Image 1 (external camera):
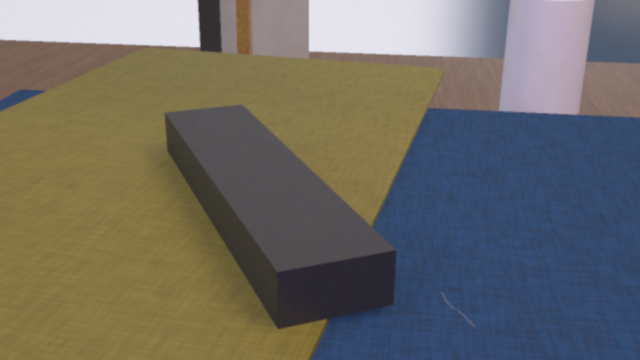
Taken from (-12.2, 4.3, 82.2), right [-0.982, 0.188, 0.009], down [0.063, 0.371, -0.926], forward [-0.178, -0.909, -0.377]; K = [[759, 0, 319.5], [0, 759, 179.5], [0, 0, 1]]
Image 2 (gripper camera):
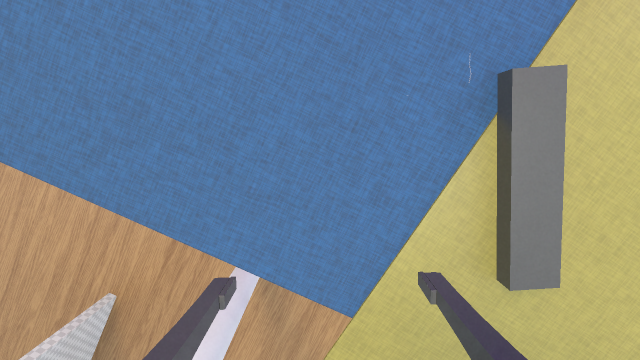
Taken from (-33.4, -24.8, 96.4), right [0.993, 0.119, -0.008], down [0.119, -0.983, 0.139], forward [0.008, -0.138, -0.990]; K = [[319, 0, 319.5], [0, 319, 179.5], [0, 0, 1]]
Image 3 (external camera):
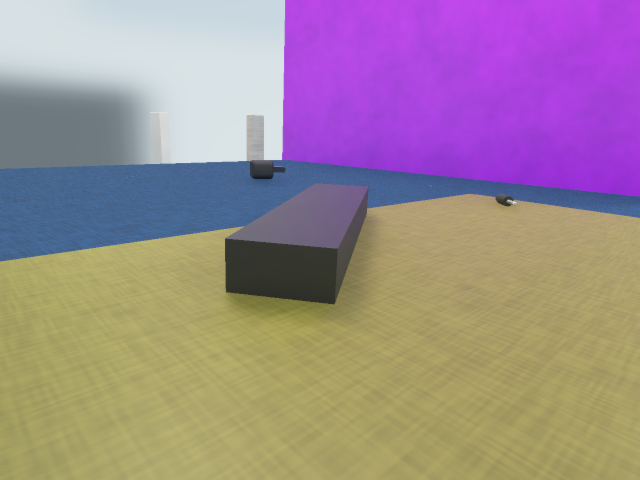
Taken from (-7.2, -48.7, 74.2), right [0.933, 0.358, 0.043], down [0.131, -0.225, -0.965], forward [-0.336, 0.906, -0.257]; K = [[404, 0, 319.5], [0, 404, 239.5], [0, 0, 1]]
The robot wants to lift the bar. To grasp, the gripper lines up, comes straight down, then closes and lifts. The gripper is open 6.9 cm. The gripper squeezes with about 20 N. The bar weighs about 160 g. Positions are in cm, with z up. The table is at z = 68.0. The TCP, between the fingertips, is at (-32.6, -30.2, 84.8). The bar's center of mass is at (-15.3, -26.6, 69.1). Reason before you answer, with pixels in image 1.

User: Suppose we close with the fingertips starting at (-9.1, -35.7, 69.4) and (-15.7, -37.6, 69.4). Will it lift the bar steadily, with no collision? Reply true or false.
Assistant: Open fingertips: (119, 126) and (240, 110)
Their height above the table: 1.4 cm
Way in: clear.
Between the pads: nothing. They close 0.7 cm to the side of it.
Answer: false
